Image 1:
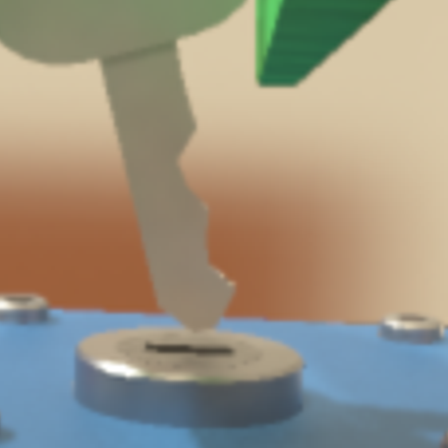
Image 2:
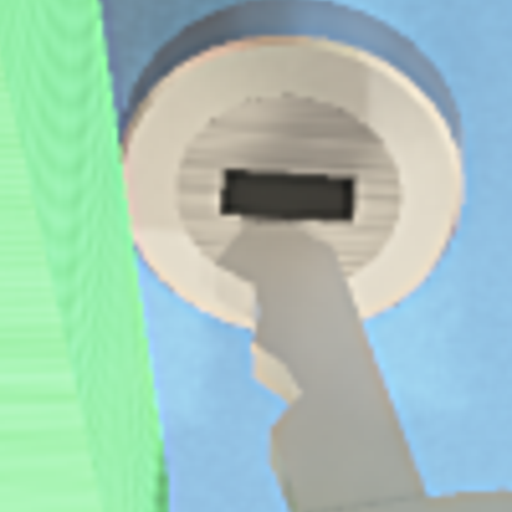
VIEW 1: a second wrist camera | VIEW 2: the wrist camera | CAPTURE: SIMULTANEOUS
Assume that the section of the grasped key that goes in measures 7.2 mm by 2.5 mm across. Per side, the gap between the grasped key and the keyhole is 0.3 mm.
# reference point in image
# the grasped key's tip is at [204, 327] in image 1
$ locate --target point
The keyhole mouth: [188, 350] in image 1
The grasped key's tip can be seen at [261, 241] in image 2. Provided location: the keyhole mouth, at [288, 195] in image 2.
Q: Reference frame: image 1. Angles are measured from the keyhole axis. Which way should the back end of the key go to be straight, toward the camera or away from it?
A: Toward the camera, by 2°.
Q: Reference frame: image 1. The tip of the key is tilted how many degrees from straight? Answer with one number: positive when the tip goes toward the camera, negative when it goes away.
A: +2°
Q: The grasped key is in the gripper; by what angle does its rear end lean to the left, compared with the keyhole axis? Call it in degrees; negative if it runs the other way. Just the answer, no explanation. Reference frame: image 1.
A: 16
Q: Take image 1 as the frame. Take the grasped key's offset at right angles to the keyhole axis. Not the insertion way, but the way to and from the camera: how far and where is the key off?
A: 2.2 mm too far from the camera
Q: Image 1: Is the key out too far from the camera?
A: Yes
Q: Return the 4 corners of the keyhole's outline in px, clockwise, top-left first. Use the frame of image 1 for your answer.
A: [145, 344], [232, 348], [233, 356], [144, 351]
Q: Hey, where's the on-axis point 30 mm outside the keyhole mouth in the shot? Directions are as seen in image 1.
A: [203, 8]
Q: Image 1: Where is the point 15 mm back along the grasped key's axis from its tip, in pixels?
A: [165, 165]
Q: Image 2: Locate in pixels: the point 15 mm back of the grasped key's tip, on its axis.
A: [319, 405]
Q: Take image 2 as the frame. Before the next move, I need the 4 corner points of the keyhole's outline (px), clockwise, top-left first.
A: [222, 168], [357, 176], [353, 223], [220, 214]
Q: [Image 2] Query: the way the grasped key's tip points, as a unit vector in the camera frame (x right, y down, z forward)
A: [-0.21, -0.76, 0.62]
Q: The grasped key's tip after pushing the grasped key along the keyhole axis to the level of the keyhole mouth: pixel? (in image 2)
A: [263, 225]
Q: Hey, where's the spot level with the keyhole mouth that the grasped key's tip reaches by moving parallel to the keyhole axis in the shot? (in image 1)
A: [204, 345]
